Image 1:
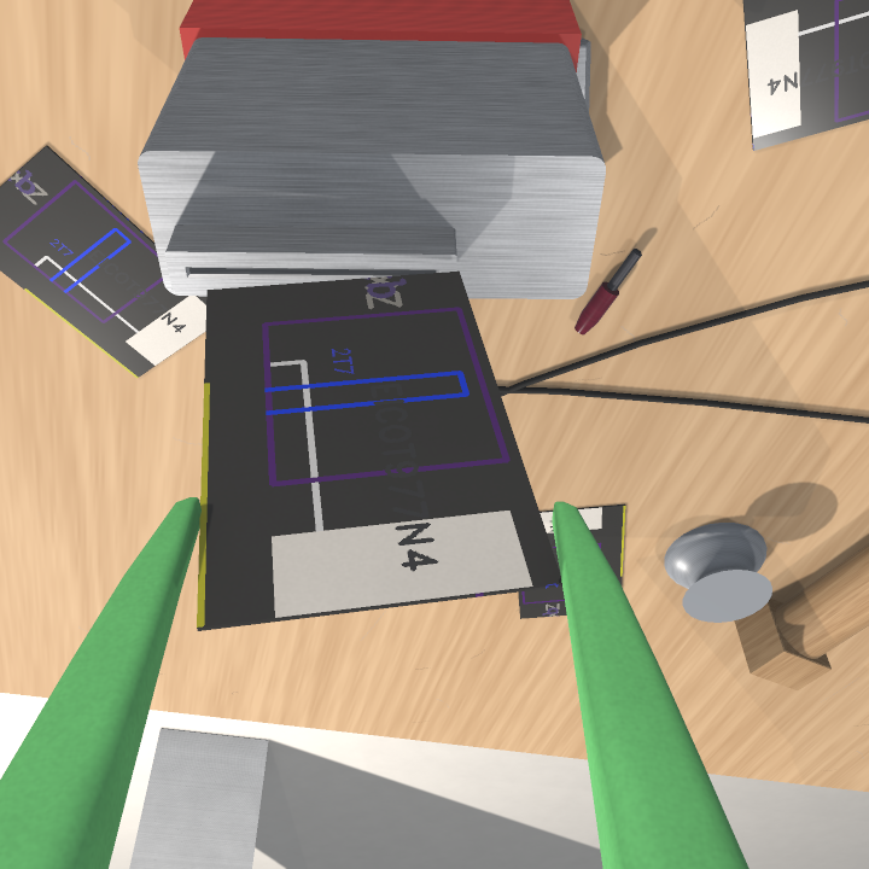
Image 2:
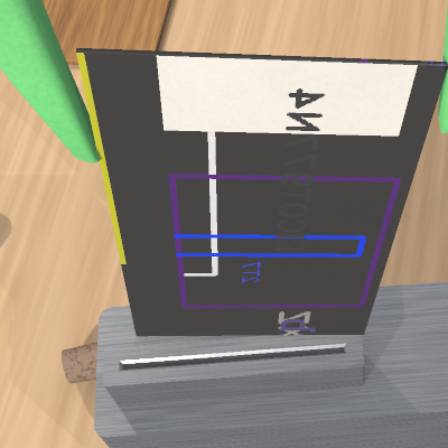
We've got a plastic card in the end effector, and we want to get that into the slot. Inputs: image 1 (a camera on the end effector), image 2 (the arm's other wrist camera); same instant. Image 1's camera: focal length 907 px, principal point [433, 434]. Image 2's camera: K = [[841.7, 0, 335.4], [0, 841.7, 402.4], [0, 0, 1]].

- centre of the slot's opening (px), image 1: [312, 273]
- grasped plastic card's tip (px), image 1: [335, 281]
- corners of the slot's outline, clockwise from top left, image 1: [192, 269], [432, 271], [432, 277], [193, 275]
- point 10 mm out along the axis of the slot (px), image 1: [309, 299]
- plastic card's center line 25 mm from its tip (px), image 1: [346, 352]
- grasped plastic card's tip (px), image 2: [252, 334]
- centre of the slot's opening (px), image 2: [233, 357]
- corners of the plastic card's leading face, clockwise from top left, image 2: [142, 333], [358, 331], [358, 335], [142, 336]
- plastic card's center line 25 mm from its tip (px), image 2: [255, 278]
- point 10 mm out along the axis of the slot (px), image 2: [227, 338]
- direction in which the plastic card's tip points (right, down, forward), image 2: [-0.12, 0.40, 0.91]
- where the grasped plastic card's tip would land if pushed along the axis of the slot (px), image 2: [255, 346]
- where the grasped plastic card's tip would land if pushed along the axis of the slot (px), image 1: [337, 264]
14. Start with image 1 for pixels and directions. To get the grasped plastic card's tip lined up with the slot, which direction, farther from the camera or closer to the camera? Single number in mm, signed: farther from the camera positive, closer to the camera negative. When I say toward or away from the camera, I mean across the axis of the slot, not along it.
3.4
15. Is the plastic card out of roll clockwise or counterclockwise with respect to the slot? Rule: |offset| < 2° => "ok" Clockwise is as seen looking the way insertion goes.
ok
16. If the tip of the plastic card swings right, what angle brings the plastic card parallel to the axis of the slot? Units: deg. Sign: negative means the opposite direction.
8
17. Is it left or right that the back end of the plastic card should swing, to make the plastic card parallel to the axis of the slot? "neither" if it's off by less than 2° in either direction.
left
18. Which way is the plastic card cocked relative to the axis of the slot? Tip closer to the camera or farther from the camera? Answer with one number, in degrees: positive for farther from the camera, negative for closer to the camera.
2
